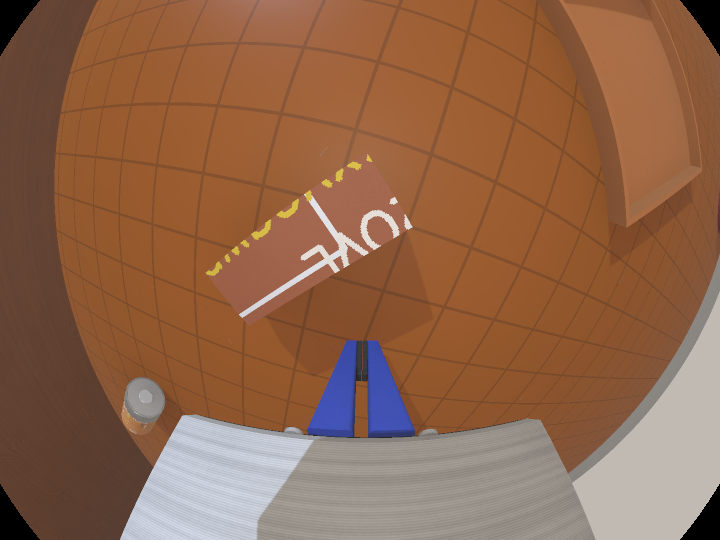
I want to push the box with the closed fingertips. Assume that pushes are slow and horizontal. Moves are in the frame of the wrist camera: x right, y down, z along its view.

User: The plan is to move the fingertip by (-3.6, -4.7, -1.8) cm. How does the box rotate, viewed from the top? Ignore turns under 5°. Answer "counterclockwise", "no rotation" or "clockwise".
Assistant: clockwise
